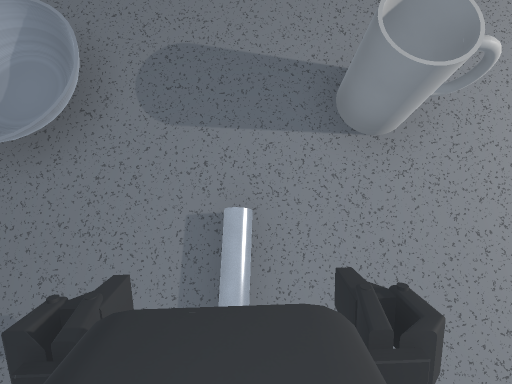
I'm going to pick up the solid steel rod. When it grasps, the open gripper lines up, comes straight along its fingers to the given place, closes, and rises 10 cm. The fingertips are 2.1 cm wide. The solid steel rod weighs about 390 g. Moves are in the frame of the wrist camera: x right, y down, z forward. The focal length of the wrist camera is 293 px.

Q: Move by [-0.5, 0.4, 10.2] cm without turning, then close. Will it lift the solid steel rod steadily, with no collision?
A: Yes.

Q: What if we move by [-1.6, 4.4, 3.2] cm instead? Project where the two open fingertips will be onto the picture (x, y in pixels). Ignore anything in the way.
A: [128, 348] and [294, 342]

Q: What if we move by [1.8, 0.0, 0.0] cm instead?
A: [168, 293] and [371, 286]

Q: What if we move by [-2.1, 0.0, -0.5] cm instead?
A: [83, 297] and [294, 290]

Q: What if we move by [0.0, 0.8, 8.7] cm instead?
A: [178, 265] and [305, 261]

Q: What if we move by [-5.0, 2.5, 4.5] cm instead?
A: [84, 308] and [239, 302]

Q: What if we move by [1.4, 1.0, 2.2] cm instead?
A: [172, 297] and [348, 291]

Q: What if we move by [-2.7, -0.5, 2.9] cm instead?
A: [106, 268] and [276, 263]
